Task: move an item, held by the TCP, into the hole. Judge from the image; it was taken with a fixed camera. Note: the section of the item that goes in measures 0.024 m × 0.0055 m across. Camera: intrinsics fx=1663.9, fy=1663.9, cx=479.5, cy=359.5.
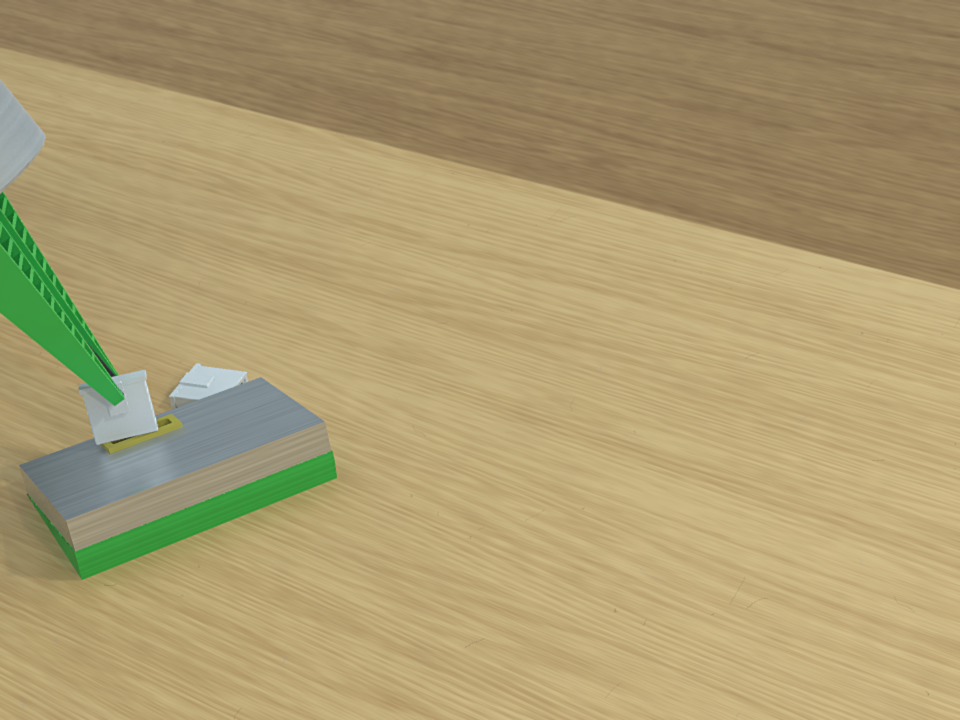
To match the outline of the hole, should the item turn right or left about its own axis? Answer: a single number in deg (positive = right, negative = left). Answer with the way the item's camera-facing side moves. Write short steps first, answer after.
Across its leading end, its midline runs from (96, 442) to (157, 428)
Matched to the hole, that would run from (97, 446) to (156, 424)
So it's rolled about 19° left
So: 19

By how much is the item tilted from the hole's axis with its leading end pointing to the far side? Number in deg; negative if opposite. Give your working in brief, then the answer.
If it were straight, the item would be seen about 67° from end-on
It's seen about 67° from end-on
Its tail end leans 67 - 67 = 0°
So: 0

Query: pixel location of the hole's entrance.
(140, 431)

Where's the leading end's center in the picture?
(127, 435)

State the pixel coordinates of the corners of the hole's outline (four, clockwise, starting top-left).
(108, 439), (167, 417), (172, 422), (113, 444)

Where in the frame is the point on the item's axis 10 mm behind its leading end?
(120, 412)

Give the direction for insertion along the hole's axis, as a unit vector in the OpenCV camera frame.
[0.16, 0.91, 0.39]

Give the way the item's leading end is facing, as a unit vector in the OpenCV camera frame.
[0.16, 0.91, 0.39]

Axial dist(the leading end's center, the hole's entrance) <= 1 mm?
yes

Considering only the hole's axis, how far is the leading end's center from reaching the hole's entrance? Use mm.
0.1 mm

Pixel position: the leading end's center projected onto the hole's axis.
(140, 430)

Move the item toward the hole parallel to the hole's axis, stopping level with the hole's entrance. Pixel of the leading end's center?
(127, 435)

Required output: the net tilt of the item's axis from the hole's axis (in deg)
0°
